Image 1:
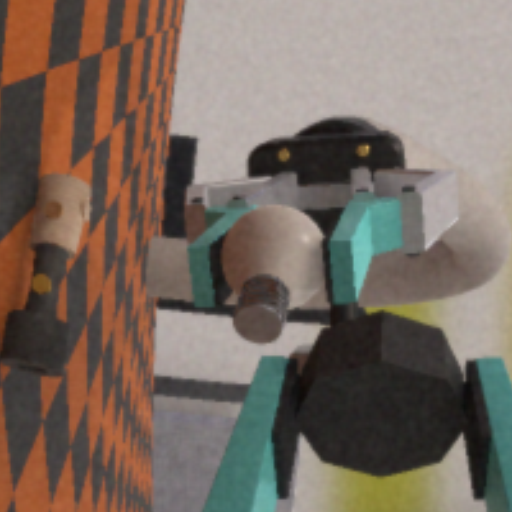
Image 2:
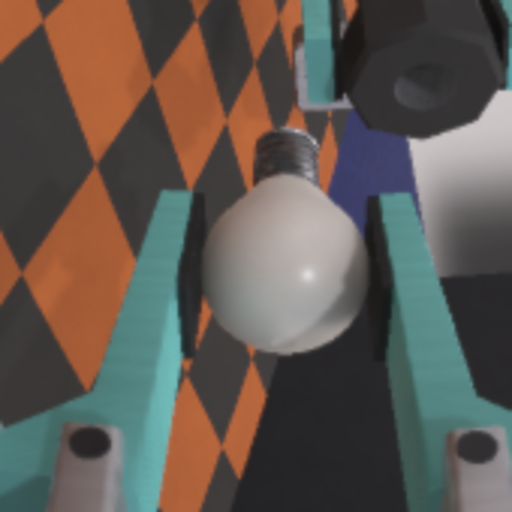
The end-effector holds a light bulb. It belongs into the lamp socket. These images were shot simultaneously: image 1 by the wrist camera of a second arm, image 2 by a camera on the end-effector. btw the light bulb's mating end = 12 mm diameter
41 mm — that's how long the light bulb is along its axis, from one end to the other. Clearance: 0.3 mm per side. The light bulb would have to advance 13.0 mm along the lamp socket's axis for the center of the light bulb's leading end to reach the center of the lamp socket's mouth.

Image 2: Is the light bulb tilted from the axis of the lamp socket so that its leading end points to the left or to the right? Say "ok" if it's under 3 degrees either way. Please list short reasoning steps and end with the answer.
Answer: Leading end at [286, 146]
30 mm back along its center line: [284, 282]
If it were straight, that would be at [284, 282]
The difference has a component of 0.0 px to the right
At about 6.23 px/mm, that's 0.0 / 6.23 = 0.0 mm
Its back end leans asin(0.0 / 30) = 0° that way
So: ok
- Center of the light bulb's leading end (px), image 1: [257, 325]
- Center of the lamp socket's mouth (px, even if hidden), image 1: [382, 370]
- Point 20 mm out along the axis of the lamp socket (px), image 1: [382, 312]
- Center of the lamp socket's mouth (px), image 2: [426, 87]
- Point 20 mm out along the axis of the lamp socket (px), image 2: [439, 163]
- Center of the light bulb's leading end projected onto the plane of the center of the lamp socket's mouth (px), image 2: [286, 98]
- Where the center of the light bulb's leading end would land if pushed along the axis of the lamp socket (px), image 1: [248, 363]
